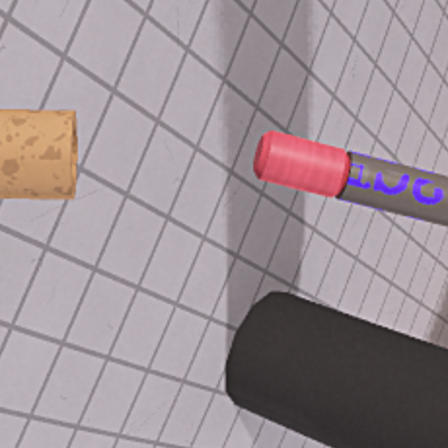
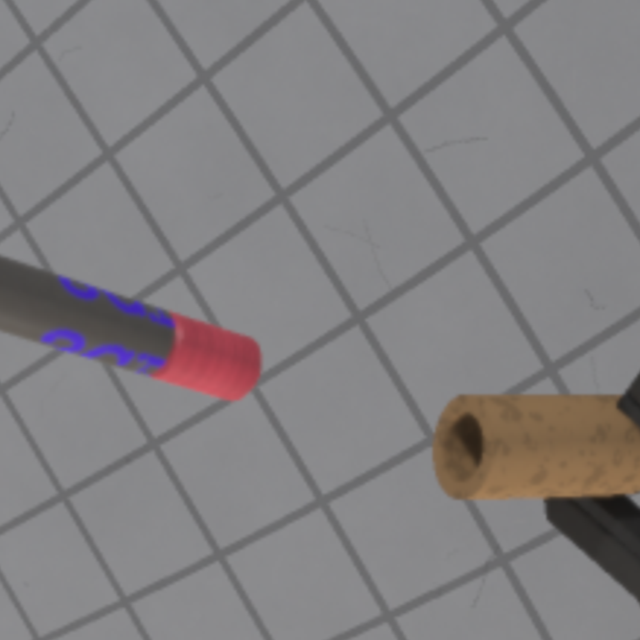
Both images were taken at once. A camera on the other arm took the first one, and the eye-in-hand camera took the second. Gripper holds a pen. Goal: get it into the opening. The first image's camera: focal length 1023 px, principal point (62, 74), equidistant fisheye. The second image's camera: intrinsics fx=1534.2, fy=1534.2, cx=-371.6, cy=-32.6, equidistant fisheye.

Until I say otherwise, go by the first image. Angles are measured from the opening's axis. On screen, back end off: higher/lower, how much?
Lower, 14°

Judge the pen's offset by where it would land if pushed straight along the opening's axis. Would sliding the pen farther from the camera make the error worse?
Yes

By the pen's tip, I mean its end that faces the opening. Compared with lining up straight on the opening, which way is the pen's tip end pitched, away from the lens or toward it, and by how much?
Toward the lens, 3°

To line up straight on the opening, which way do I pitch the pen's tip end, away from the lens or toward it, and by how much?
Away from the lens, 3°
